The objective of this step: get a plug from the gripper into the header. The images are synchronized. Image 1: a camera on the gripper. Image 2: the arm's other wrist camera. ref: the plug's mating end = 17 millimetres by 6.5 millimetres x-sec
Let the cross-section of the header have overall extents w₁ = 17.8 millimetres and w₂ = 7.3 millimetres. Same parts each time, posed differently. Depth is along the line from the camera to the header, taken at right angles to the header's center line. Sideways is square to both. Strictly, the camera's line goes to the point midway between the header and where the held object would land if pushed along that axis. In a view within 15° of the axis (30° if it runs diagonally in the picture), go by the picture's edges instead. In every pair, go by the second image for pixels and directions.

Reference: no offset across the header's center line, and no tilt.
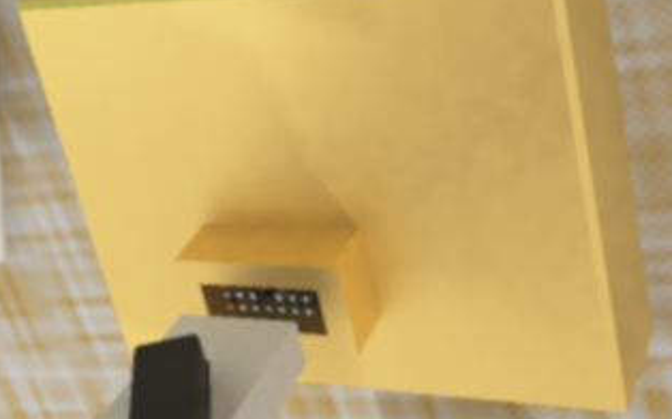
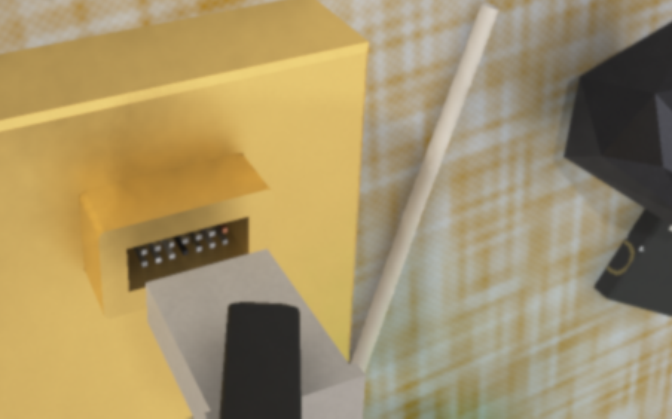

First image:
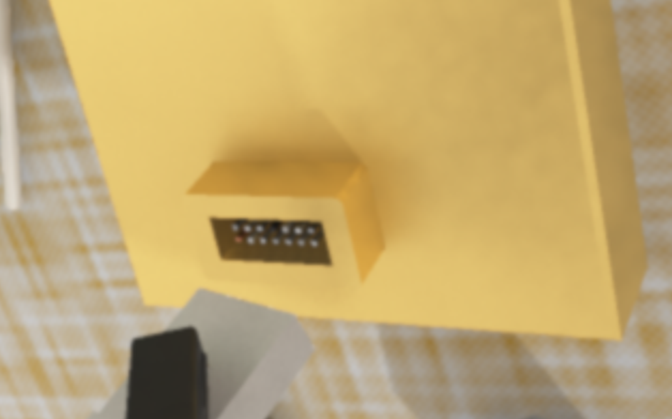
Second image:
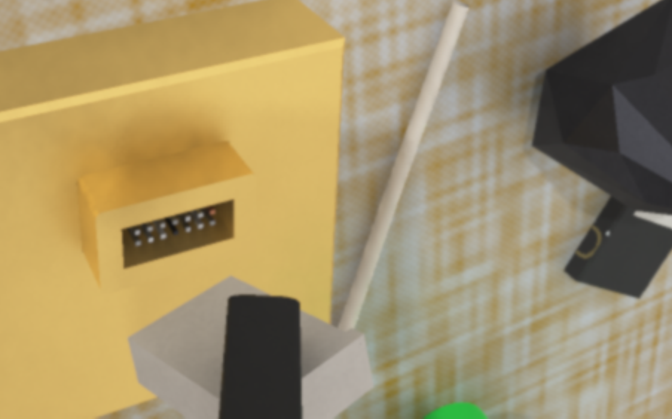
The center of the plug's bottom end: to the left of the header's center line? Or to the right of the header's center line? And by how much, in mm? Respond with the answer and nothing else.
6 mm left

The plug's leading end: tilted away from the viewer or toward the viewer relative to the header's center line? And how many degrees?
9 degrees away

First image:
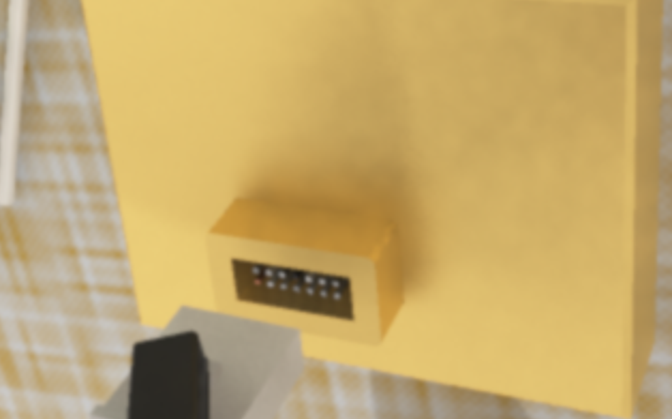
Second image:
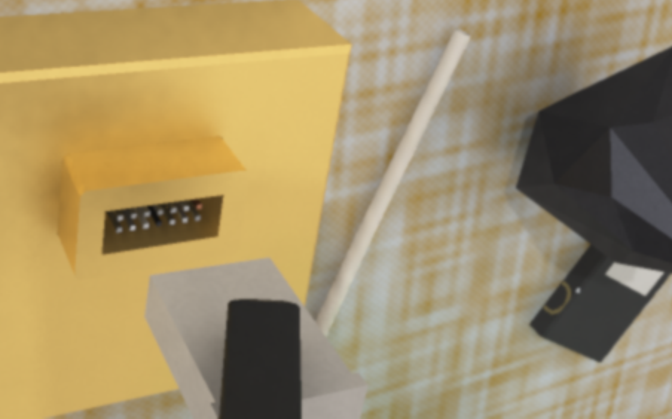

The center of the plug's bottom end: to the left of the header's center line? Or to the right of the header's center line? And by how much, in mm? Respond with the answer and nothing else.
1 mm right

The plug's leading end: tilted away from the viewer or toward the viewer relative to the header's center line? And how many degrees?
0 degrees

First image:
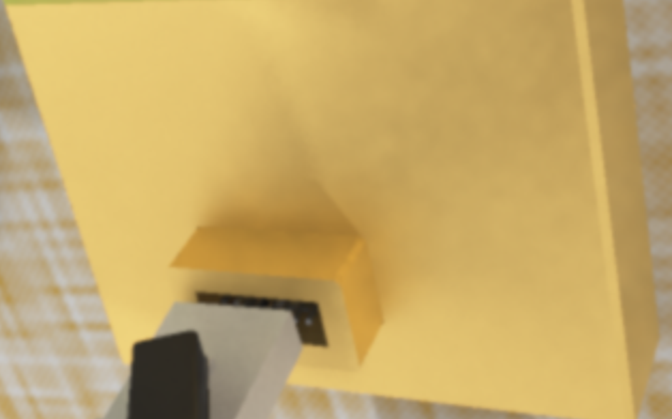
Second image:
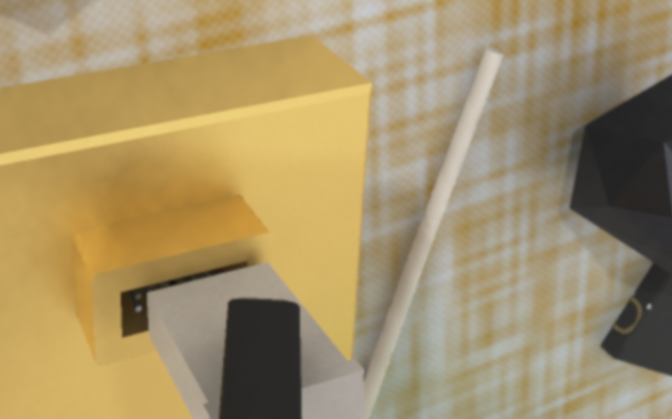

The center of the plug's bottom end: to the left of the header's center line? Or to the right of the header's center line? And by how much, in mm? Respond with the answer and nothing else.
3 mm right

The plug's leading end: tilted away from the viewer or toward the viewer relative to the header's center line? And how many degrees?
4 degrees away

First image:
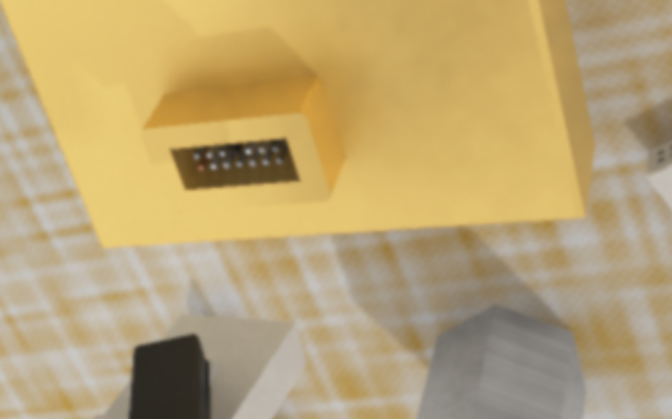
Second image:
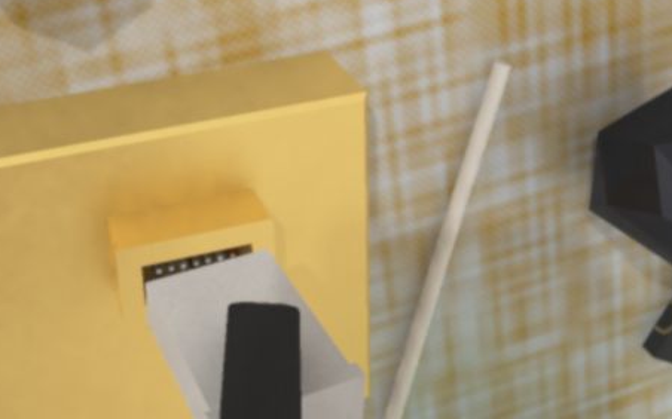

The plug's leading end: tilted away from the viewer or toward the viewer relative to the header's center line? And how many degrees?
7 degrees toward
